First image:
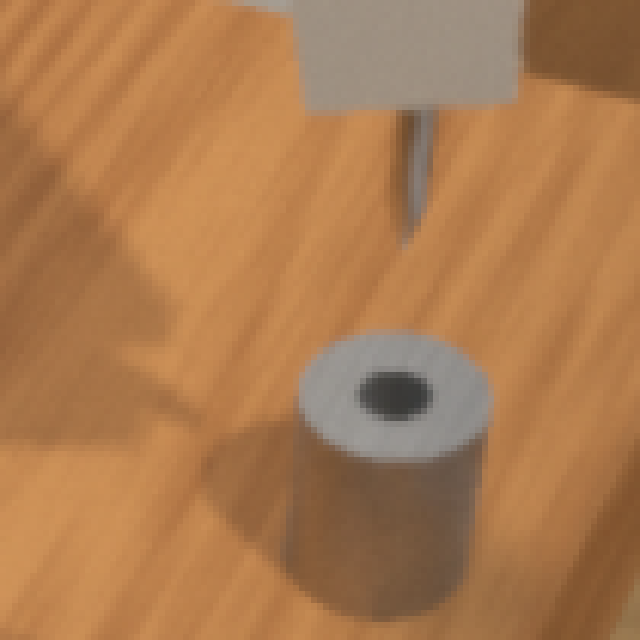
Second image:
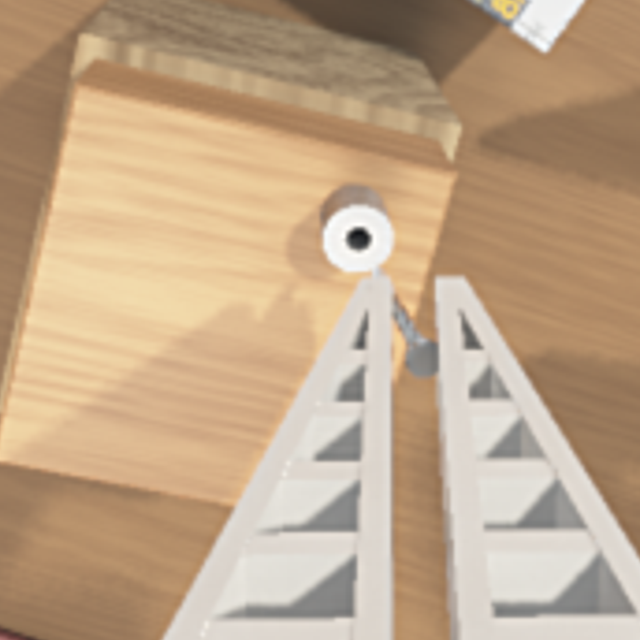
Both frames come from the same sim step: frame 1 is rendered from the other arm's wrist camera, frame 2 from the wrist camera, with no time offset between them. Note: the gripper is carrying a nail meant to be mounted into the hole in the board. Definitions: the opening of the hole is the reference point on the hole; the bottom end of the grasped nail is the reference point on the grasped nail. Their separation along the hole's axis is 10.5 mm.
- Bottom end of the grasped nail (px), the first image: (402, 249)
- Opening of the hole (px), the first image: (394, 395)
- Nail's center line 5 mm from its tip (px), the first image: (410, 172)
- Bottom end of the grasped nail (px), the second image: (374, 267)
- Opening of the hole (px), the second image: (358, 239)
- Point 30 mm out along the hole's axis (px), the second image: (374, 319)
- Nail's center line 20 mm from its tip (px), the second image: (405, 324)
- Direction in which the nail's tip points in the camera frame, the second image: [-0.21, -0.22, 0.95]
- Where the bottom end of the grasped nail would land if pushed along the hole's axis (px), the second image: (368, 242)
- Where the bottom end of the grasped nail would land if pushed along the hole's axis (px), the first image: (383, 413)
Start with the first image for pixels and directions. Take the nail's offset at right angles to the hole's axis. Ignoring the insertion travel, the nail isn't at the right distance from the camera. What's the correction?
Move it farther from the camera.
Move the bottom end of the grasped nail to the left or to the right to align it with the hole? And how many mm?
0 mm
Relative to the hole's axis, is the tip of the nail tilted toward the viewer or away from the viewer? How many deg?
7° away
